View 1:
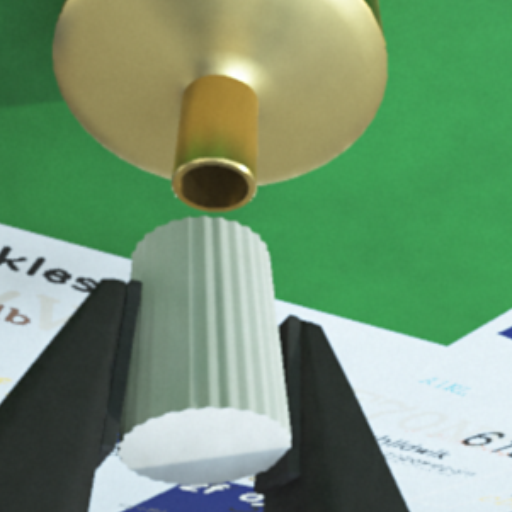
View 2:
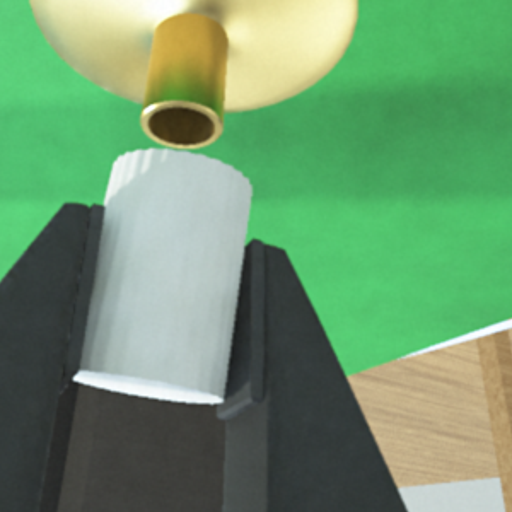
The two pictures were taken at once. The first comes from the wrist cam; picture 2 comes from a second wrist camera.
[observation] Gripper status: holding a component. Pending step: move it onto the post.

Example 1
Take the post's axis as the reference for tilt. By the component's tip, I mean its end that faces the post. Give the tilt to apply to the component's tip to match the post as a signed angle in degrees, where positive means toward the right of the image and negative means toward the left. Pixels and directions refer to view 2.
-5°
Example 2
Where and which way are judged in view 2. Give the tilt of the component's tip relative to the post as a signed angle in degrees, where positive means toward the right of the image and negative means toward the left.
+5°
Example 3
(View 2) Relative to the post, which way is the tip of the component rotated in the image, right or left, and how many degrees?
Right, 5 degrees
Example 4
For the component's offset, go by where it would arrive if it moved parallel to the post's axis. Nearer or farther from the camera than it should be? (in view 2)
nearer
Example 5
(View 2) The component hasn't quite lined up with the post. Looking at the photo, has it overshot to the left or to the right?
It has overshot to the right.
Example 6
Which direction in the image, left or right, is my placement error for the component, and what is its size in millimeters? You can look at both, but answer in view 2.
Right, 1 mm
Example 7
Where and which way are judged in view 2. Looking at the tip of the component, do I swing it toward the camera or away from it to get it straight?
Away
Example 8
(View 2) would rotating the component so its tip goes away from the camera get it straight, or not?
yes
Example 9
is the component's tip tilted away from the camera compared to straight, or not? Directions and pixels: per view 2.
no
